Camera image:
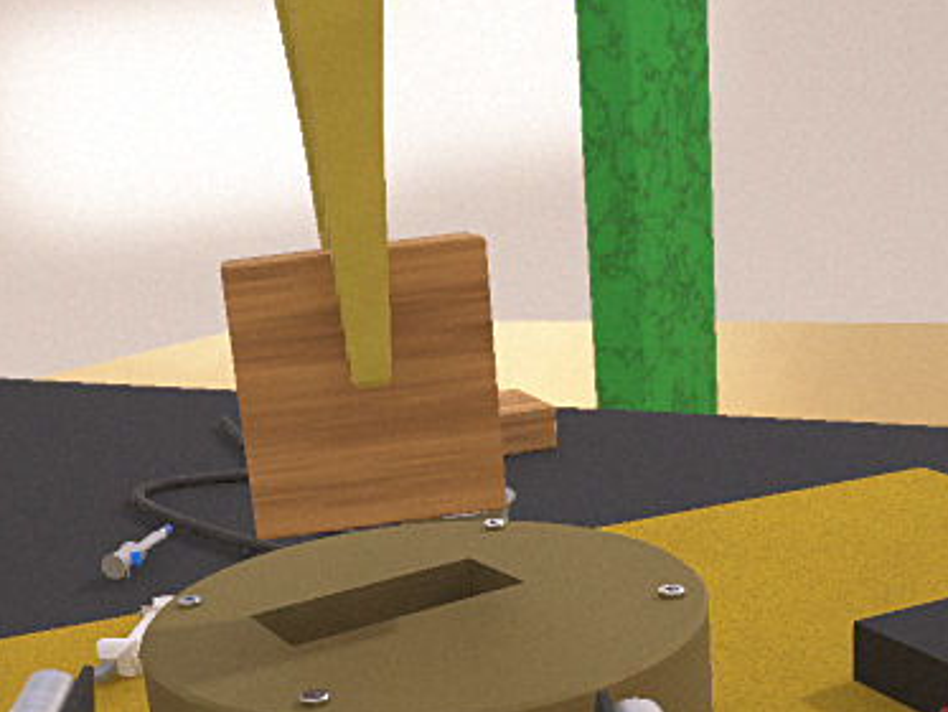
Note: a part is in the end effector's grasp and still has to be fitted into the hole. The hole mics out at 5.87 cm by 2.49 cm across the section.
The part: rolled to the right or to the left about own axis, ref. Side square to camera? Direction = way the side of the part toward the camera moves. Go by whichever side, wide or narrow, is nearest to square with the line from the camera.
Right

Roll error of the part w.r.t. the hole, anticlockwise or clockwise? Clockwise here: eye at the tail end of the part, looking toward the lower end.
Clockwise

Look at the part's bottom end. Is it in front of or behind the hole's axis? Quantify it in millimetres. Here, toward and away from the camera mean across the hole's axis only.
In front, 1.2 mm

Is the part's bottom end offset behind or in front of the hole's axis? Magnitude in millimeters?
In front, 1.2 mm
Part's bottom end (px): [378, 513]
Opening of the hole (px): [387, 598]
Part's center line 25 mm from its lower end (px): [366, 403]
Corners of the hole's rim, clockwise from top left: [249, 615], [469, 557], [525, 582], [292, 646]
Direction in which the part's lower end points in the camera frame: [0.11, 0.95, 0.28]
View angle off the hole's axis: 71 deg
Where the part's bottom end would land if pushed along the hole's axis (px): [387, 600]
